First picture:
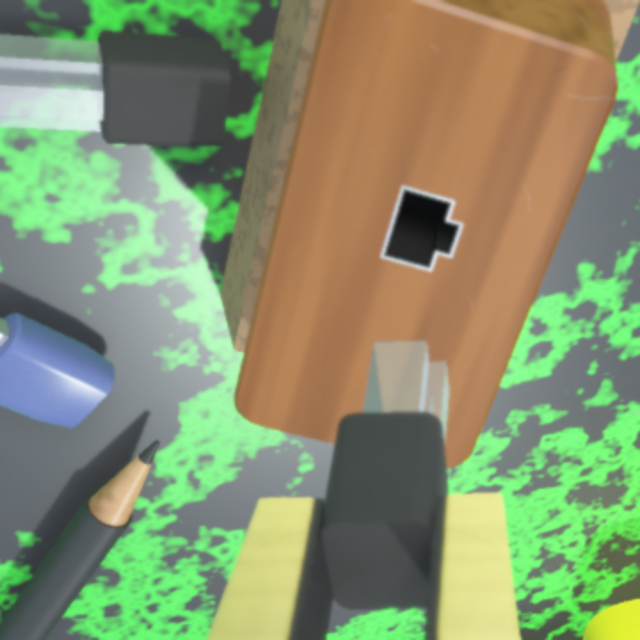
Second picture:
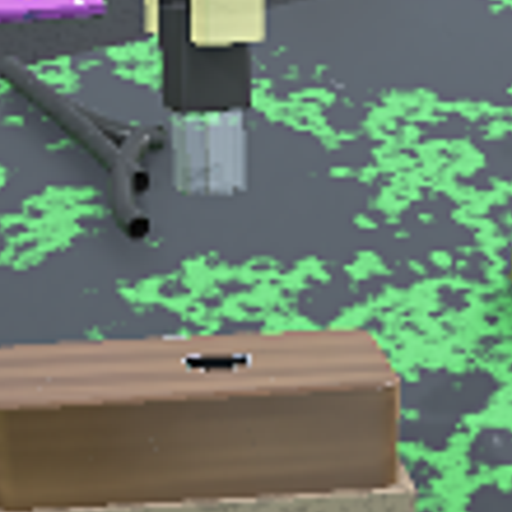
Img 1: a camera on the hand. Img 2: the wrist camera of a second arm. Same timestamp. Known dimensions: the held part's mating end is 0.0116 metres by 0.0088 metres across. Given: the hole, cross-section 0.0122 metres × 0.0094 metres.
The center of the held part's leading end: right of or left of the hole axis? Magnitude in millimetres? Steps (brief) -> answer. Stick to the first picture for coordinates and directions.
Leading end at [404, 376], hole at [417, 229]
Gap along the axis ≈ 34.1 mm
Pushed straight in, it lands at [422, 232]
Its miss has a component of 5.4 px right
Scale that way ≈ 6.81 px/mm
Offset = 5.4 / 6.81 = 0.8 mm
Answer: right, 0.8 mm
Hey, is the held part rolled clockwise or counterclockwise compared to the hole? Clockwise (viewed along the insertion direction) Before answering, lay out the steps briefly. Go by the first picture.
Across its leading end, its midline runs from [370, 376] to [439, 375]
Matched to the hole, that would run from [371, 367] to [437, 384]
So it's rolled about 20° counterclockwise
Answer: counterclockwise
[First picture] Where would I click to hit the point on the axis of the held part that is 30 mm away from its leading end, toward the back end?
[383, 546]
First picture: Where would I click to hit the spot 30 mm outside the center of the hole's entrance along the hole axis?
[401, 353]
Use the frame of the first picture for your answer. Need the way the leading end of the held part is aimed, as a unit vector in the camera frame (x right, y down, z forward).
[-0.03, -0.66, 0.75]
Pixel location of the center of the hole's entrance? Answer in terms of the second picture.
[217, 361]
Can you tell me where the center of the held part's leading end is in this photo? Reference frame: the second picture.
[210, 189]
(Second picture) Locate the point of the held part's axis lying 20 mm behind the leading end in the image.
[205, 79]
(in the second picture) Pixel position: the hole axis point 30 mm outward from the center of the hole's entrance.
[211, 210]
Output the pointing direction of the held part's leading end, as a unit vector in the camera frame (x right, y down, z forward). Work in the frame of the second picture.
[0.02, 0.90, 0.45]
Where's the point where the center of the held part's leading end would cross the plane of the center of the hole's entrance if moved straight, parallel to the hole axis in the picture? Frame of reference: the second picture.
[216, 362]
